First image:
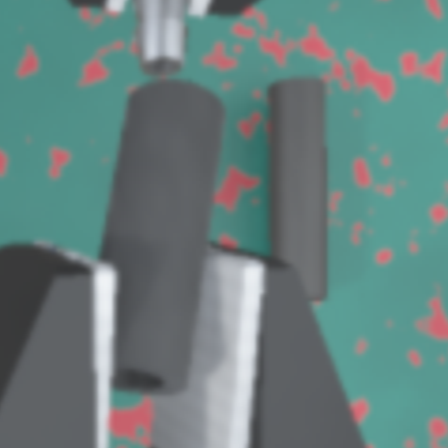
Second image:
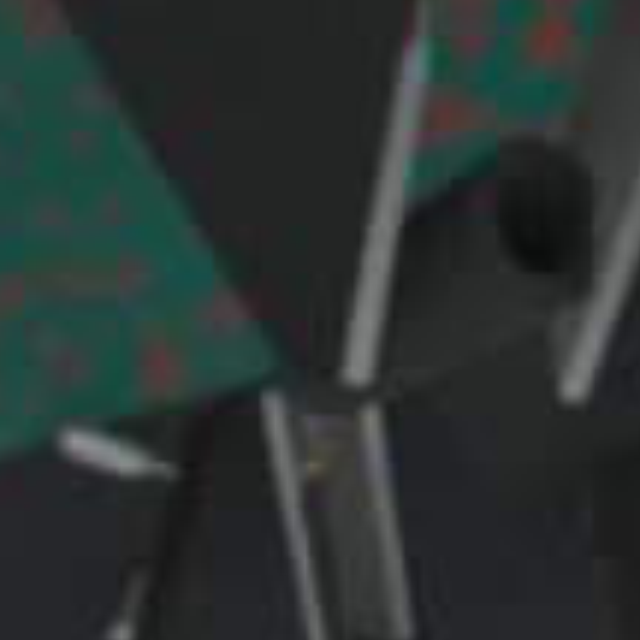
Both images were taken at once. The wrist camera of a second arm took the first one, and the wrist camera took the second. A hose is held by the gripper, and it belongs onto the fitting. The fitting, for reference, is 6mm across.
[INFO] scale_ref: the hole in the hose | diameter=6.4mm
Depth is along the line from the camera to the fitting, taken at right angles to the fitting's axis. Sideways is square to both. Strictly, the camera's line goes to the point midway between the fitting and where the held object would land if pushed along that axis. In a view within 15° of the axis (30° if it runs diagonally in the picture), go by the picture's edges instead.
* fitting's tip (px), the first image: (161, 67)
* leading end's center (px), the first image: (176, 108)
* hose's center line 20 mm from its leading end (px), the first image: (149, 275)
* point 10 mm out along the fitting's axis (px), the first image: (165, 154)
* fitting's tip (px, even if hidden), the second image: (336, 373)
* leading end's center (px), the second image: (330, 353)
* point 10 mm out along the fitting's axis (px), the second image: (363, 329)
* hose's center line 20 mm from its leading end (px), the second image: (450, 279)
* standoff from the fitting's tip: 4.6 mm
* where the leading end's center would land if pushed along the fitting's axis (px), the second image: (319, 373)
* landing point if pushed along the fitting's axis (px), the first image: (174, 68)
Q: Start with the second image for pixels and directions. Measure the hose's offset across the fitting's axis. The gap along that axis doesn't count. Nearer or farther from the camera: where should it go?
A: farther
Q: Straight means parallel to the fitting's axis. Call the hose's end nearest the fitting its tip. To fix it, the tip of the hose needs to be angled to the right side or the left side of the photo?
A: It needs to be angled to the right side.
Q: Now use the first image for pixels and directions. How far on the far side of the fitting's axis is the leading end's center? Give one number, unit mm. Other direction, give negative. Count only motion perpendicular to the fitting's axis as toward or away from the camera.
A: 0.6
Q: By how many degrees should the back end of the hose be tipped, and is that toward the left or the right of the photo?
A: 10°, toward the right.
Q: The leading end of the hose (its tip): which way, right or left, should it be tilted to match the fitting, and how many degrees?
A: Left, 10°
